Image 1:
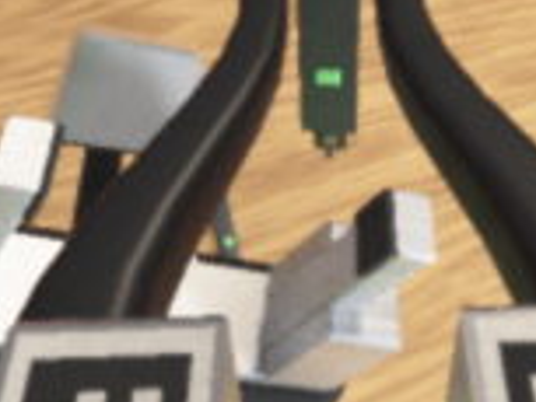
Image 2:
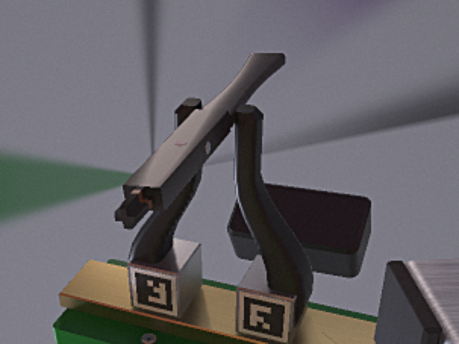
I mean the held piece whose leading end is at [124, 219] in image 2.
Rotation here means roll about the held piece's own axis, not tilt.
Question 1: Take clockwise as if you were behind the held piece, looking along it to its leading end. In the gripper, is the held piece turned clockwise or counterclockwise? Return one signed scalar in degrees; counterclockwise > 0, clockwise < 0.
-6
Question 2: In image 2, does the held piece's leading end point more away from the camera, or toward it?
Toward
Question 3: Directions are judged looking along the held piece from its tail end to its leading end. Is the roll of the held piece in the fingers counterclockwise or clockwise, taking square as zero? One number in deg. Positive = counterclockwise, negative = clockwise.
-6
